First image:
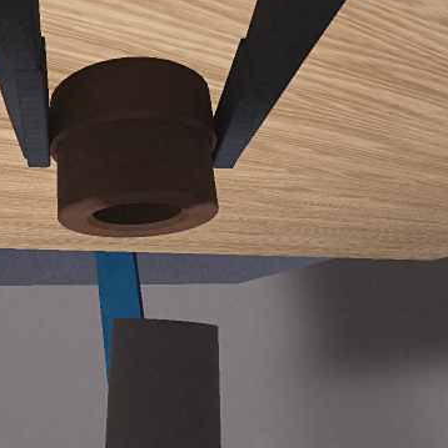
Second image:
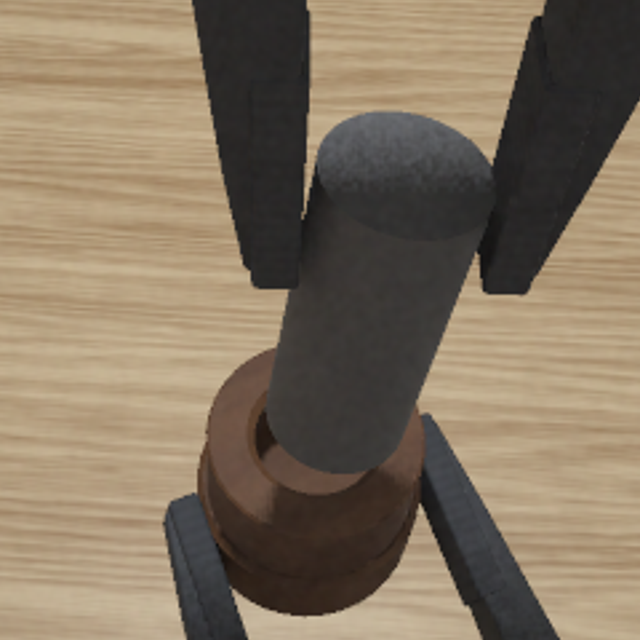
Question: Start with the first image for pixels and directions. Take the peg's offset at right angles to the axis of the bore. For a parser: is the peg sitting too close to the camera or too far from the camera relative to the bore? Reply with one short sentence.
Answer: It is too close to the camera.

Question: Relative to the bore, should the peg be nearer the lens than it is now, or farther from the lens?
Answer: Farther

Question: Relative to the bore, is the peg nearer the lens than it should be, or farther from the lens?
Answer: Nearer

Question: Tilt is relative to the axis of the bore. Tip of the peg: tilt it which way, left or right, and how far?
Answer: 6° to the left

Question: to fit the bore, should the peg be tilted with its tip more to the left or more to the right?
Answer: left

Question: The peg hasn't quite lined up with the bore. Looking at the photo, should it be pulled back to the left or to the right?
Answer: It should be pulled back to the left.

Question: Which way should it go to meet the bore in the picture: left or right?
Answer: Left
